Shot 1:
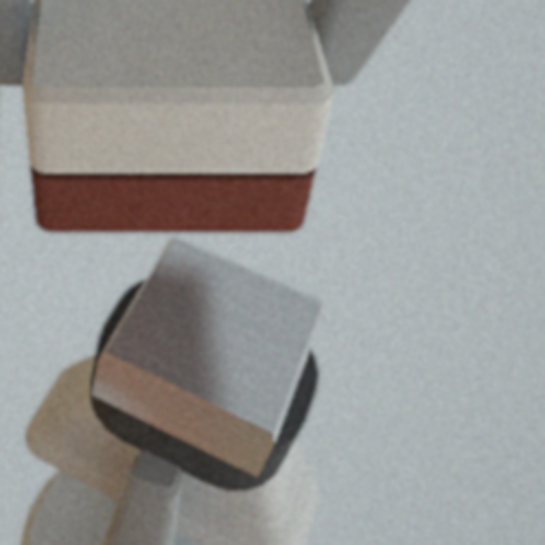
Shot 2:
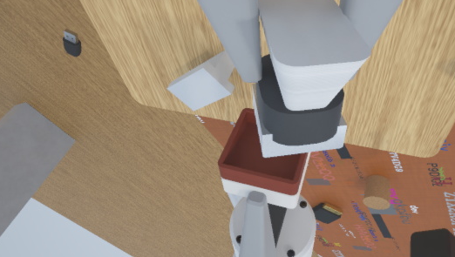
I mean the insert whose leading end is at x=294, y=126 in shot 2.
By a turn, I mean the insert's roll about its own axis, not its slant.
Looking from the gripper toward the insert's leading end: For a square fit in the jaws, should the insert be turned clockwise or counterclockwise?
clockwise
